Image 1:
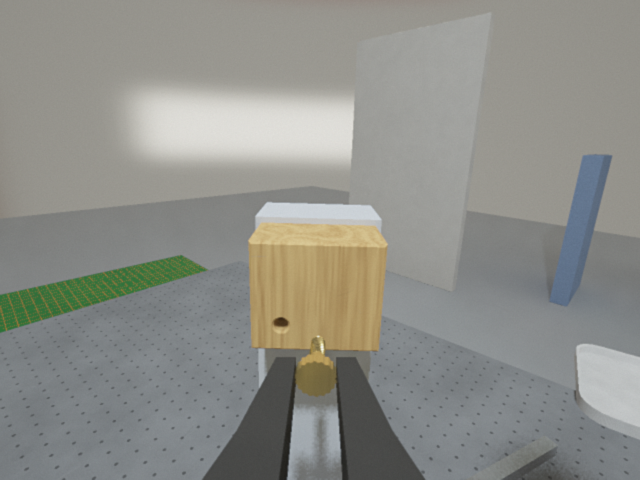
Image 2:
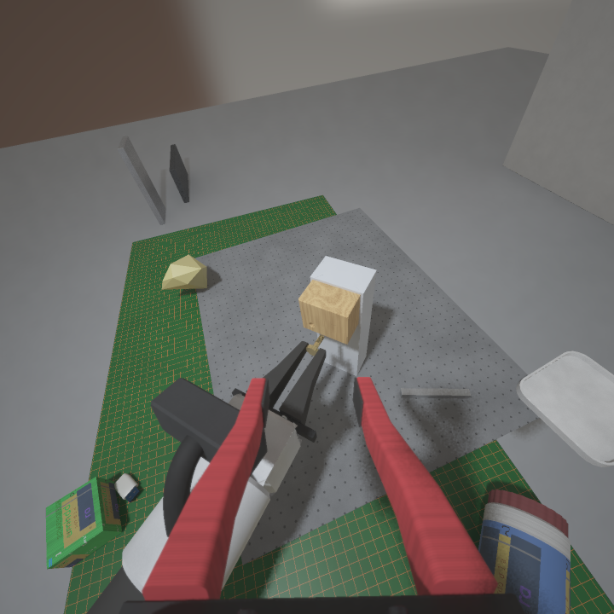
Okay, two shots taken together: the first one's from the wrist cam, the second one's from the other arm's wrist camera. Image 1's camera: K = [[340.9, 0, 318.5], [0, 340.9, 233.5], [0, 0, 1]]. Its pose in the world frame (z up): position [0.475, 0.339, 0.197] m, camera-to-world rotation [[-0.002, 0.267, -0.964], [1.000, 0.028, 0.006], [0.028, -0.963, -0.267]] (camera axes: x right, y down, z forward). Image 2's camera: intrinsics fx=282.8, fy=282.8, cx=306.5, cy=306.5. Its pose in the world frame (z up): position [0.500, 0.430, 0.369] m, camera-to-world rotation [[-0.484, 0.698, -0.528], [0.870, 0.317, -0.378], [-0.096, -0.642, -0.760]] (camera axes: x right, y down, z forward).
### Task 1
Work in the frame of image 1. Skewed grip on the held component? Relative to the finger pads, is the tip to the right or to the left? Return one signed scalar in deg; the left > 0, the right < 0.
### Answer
-2

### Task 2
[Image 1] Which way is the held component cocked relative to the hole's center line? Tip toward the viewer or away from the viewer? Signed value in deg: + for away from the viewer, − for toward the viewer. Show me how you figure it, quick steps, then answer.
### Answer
Tip at (318, 342)
20 mm back along its center line: (315, 375)
If it were straight, that would be at (317, 375)
The difference has a component of 0.7 px away from the viewer
At about 2.48 px/mm, that's 0.7 / 2.48 = 0.3 mm
Its rear end leans asin(0.3 / 20) = 1° that way, so its tip points toward the viewer
Answer: -1

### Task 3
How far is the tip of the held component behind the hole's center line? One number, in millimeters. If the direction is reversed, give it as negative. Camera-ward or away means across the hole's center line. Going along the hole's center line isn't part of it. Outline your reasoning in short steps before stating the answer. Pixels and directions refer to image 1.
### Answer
Image 1: tip at (318, 342), hole at (280, 325)
Image 2: tip at (322, 336), hole at (311, 325)
Let g be the gap along the axis, d the offset away from image 1's camera, and s the offset to the right in image 1
s ≈ 15.8 mm
In image 1 it looks 3.6 mm out along the axis: 0.52 g + 0.85 d - 0.09 s = 3.6
In image 2 it looks 4.0 mm out along the axis: 0.87 g + 0.47 d - 0.16 s = 4.0
Solving: g = 6.4 mm, d = 2.0 mm
Answer: 2.0

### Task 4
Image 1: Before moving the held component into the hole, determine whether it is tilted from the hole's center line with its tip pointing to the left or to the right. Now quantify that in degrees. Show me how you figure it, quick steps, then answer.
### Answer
Tip at (318, 342)
20 mm back along its center line: (315, 375)
If it were straight, that would be at (317, 375)
The difference has a component of 2.0 px to the left
At about 2.9 px/mm, that's 2.0 / 2.9 = 0.7 mm
Its rear end leans asin(0.7 / 20) = 2° that way, so its tip points to the right
Answer: Right, 2°

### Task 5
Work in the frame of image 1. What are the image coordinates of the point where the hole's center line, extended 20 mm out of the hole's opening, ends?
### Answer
(274, 354)

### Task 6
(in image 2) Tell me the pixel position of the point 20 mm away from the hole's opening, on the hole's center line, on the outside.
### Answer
(302, 339)

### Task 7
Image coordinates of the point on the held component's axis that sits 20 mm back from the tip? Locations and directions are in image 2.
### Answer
(312, 350)

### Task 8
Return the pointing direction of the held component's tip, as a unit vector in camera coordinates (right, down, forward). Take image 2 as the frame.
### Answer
[0.51, -0.69, 0.51]

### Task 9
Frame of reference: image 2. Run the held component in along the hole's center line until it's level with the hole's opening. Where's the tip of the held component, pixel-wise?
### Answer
(324, 331)

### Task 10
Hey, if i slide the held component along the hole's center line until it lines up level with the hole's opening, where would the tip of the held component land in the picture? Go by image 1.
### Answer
(318, 333)

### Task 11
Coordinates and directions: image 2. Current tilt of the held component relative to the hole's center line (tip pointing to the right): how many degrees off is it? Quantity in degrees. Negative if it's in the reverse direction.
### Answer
2

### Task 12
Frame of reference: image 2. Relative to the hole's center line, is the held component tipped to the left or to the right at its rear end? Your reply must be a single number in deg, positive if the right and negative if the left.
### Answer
-2
